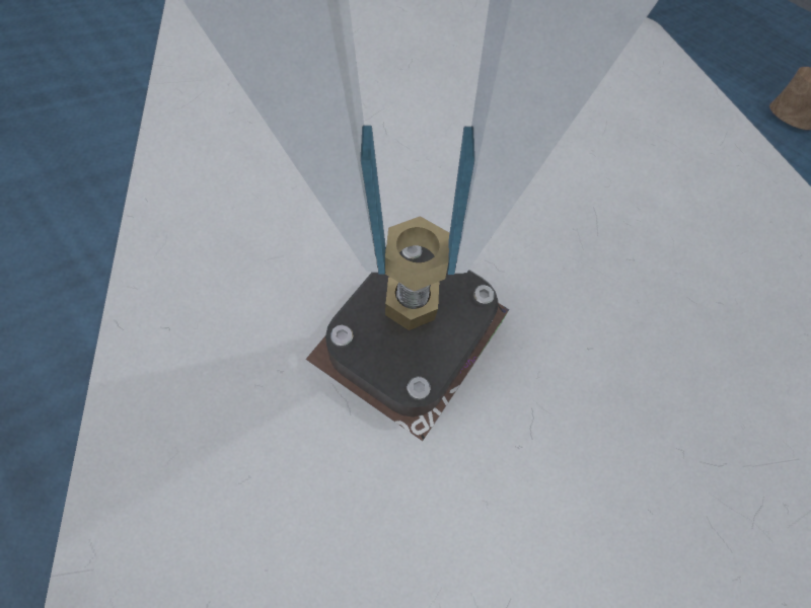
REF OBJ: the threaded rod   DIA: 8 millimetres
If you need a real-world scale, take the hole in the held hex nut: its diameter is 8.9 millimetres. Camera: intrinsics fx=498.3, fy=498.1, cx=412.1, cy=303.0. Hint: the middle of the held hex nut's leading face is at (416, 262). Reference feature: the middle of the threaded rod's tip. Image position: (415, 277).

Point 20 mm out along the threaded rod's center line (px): (423, 227)
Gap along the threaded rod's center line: 9 mm
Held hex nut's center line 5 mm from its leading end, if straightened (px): (418, 250)
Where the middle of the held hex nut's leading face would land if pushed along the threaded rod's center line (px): (413, 281)
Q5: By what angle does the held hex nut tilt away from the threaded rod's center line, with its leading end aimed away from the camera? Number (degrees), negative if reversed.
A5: -1
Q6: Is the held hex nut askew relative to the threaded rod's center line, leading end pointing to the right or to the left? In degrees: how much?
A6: Right, 2°
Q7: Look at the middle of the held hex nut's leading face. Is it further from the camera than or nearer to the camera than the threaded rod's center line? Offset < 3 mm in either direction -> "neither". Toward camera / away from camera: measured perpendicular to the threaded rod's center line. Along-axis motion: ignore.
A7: neither
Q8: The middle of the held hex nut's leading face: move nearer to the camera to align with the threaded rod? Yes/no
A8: No
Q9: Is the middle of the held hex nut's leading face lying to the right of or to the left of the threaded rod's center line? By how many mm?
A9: 0 mm
